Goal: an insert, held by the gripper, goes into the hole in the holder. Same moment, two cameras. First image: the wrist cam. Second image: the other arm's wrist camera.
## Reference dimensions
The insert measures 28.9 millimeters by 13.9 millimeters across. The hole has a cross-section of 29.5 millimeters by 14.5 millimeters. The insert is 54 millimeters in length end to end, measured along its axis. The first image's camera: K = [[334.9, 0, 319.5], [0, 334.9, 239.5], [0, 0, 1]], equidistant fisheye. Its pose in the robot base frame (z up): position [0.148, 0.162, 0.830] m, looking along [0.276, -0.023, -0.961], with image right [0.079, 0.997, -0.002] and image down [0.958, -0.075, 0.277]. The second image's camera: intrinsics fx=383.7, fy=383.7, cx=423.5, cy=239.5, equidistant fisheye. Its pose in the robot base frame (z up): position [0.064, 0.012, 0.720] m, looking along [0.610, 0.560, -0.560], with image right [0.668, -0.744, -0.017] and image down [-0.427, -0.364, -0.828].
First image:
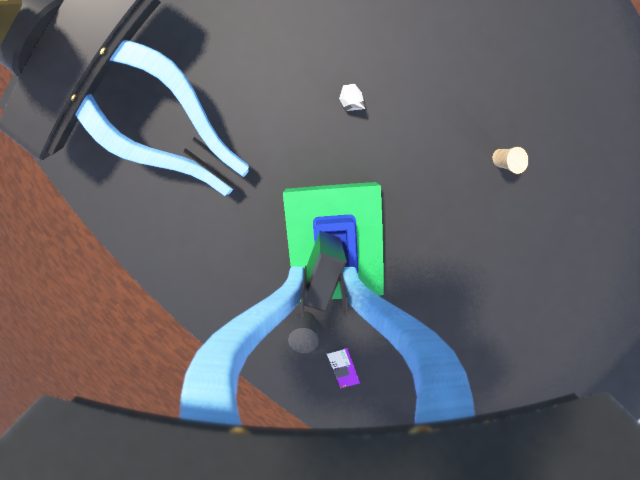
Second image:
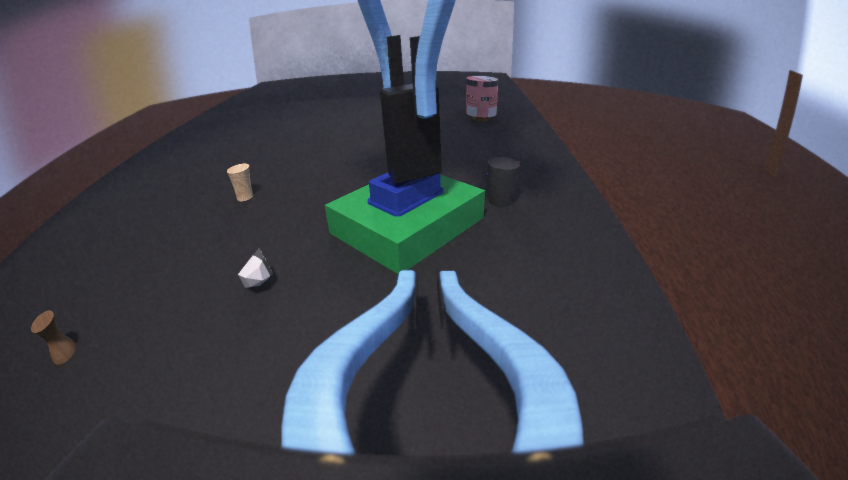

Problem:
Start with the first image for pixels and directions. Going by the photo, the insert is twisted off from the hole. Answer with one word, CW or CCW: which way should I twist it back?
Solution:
CCW

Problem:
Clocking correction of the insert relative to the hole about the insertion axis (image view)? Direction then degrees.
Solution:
CCW 24 deg

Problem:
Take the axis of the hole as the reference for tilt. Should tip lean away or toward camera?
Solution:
toward

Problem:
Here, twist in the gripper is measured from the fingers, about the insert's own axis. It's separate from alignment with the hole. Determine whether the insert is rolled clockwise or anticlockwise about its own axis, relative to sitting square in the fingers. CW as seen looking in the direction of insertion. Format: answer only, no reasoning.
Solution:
clockwise

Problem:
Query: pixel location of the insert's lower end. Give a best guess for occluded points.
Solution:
(322, 254)

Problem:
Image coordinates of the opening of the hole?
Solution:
(337, 253)

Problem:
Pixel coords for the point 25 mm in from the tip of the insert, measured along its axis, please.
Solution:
(322, 266)

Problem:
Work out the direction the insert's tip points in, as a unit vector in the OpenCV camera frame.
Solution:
[0.00, -0.24, 0.97]

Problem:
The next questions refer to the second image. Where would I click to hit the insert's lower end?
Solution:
(415, 175)

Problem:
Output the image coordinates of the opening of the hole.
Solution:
(405, 175)

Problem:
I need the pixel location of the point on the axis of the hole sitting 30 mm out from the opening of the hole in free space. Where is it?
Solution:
(403, 129)

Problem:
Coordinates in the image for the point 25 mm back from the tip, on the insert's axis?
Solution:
(412, 135)

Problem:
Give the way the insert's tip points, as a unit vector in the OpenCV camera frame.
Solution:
[0.05, 0.81, 0.58]

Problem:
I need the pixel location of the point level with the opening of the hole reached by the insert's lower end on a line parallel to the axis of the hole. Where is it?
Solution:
(415, 180)

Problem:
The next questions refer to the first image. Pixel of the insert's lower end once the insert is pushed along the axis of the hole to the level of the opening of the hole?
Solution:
(322, 252)

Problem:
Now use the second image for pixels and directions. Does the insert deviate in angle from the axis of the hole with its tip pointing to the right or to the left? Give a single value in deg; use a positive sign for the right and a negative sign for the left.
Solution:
2

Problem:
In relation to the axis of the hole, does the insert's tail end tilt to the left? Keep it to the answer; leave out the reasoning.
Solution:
yes
